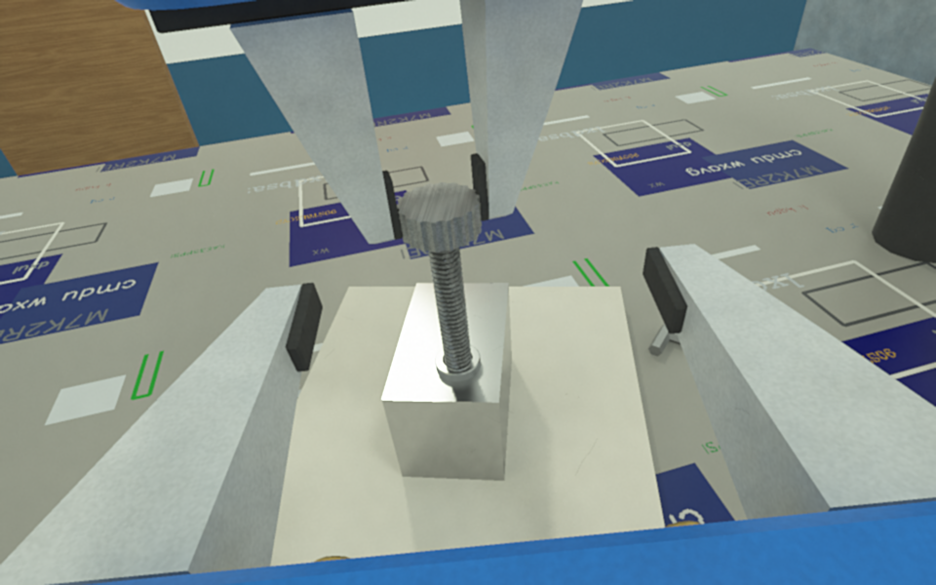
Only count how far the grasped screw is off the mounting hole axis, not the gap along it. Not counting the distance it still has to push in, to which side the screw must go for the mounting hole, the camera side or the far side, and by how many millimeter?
To the far side, 2.6 mm.
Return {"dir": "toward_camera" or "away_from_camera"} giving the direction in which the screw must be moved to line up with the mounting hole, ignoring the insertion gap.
{"dir": "away_from_camera"}
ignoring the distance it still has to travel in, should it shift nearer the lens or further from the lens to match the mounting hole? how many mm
further from the lens, 2.6 mm
